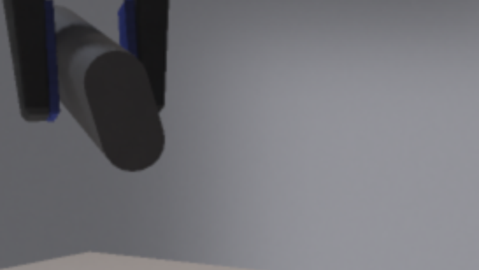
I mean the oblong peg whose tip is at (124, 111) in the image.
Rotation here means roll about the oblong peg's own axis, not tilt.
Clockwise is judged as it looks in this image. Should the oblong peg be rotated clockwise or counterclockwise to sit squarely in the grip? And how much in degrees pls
clockwise, 16°

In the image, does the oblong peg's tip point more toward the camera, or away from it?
toward
